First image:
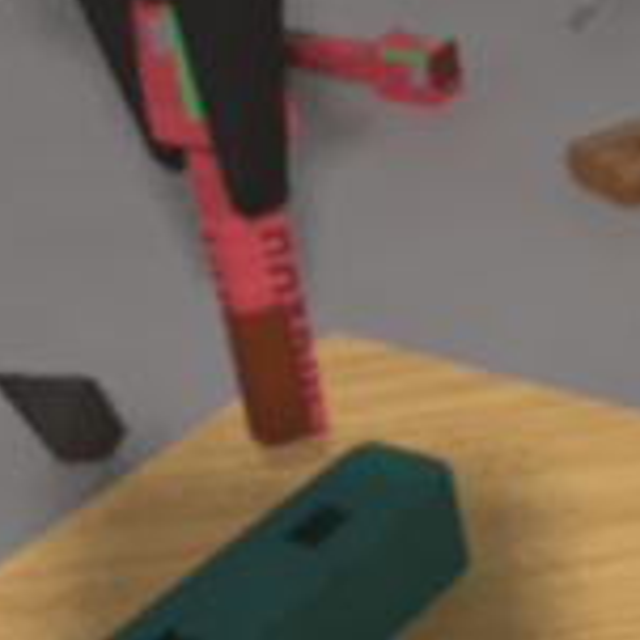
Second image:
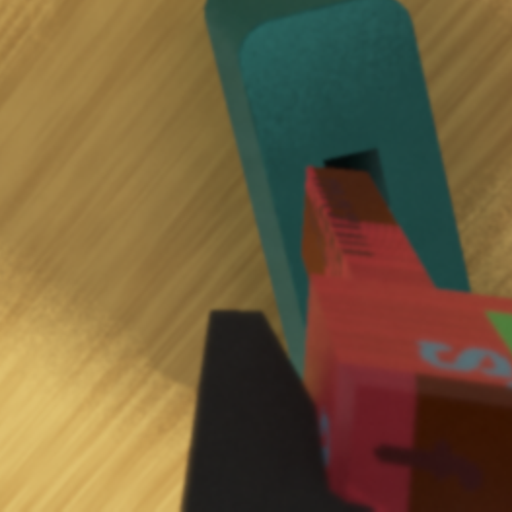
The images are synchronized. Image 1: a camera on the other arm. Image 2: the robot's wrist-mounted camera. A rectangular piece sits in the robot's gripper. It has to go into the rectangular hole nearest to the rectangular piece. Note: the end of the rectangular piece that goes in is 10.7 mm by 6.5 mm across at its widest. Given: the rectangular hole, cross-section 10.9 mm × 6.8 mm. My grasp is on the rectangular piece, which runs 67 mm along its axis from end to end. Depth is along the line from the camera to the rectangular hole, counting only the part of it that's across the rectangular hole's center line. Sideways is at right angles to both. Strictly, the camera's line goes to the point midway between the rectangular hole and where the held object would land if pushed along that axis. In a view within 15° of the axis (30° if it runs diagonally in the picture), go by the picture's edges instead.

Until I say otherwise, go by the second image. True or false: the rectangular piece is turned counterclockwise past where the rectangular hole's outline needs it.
False
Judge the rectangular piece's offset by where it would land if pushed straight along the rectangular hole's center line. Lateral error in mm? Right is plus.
-7 mm
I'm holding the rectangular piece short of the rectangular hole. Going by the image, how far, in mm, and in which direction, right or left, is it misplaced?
7 mm, left
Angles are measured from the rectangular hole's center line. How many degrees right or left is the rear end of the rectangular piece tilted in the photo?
11° left.
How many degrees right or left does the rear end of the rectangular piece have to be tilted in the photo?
11° right.
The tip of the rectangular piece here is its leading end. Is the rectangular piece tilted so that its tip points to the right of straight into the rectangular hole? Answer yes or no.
yes
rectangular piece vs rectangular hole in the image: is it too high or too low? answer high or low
high
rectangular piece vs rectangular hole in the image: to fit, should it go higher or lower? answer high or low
low
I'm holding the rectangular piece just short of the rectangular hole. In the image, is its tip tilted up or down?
Down
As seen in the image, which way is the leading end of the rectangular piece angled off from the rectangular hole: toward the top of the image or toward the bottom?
bottom
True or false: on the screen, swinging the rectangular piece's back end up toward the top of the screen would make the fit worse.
True
